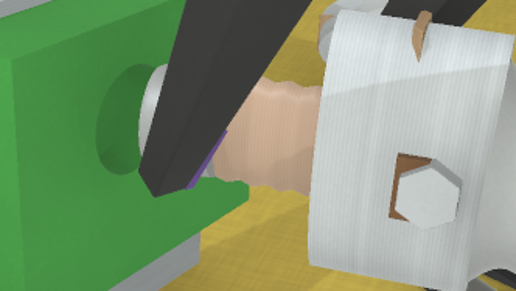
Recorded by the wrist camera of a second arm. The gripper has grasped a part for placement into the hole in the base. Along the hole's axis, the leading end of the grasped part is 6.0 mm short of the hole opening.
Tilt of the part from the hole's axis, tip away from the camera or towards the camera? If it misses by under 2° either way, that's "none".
towards
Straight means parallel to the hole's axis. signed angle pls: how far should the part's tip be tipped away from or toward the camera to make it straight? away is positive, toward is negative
+16°
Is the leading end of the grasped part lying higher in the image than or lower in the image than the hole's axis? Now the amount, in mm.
2.1 mm higher
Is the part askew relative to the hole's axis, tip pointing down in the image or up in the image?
down
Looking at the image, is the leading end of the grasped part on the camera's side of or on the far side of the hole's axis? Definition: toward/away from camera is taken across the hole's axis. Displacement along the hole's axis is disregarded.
camera's side
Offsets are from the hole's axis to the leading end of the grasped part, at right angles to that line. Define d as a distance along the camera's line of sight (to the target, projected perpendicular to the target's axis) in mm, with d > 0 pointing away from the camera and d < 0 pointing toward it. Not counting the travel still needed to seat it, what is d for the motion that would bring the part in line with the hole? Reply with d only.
2.6
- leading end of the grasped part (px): (155, 115)
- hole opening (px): (132, 120)
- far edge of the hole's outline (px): (162, 130)
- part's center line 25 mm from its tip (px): (299, 140)
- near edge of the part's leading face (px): (141, 107)
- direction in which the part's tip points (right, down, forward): [-0.96, -0.20, 0.18]
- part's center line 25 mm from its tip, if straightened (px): (280, 157)
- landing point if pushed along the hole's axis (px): (127, 105)
